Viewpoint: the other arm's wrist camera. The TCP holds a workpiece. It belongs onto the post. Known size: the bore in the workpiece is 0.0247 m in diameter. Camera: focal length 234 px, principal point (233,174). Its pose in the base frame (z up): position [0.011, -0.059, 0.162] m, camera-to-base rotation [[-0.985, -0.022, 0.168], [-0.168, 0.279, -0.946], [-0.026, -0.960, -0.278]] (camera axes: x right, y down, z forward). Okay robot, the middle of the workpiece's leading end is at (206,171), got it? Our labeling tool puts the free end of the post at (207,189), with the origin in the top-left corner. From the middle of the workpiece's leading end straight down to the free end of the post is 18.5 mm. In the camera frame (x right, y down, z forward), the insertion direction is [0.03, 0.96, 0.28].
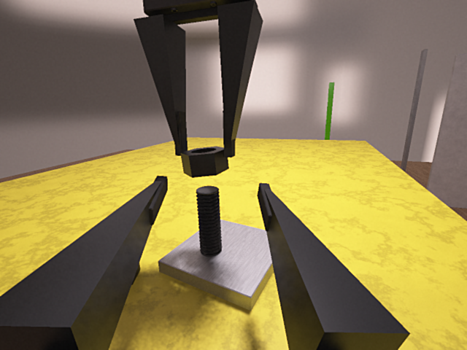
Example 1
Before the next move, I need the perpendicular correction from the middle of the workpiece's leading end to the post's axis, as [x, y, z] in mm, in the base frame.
[0.0, 0.0, 0.0]
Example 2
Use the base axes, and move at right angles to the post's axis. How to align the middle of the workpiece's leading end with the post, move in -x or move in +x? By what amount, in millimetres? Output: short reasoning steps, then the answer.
Move right ≈ 0.0 mm, along [-0.96, -0.29, 0.00]
Move away from the camera ≈ 0.0 mm, along [0.29, -0.96, 0.00]
x: 0.0 × -0.96 + 0.0 × 0.29 = 0.0 mm
Answer: 0.0 mm
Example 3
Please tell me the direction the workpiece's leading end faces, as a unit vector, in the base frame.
[-0.07, -0.01, -1.00]
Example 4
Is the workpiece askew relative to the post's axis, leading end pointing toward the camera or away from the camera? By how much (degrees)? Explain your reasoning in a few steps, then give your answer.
If it were straight, the workpiece would be seen about 75° from end-on
It's seen about 76° from end-on
Its top leans 76 - 75 = 1° away from the camera, so its leading end points toward the camera
Answer: toward, 1 degree
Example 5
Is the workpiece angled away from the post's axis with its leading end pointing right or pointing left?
right
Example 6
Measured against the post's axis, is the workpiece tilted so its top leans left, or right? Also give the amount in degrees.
left, 4 degrees
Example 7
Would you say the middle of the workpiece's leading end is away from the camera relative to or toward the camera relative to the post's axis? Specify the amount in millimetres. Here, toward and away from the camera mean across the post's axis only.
Unclear from this view: somewhere between 7.0 mm toward and 6.0 mm away. I'd look again from closer, or from another side.
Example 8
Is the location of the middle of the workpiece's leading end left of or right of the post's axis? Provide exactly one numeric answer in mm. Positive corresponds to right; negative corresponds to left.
0.0
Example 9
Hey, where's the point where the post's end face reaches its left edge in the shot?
(196,189)
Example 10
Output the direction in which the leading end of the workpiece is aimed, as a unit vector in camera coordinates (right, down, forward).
[0.10, 0.96, 0.28]
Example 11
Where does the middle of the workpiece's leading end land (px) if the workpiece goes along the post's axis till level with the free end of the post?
(207,189)
